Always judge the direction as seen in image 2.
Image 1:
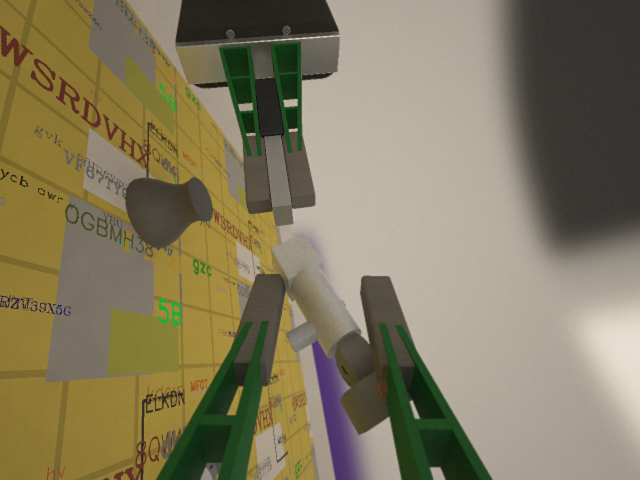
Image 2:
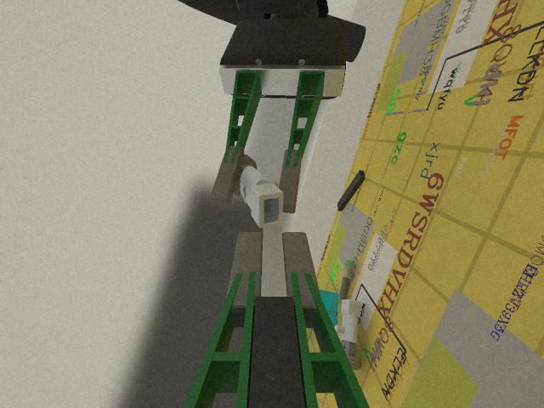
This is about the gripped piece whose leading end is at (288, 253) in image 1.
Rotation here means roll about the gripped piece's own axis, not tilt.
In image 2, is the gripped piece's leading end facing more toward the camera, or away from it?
Toward
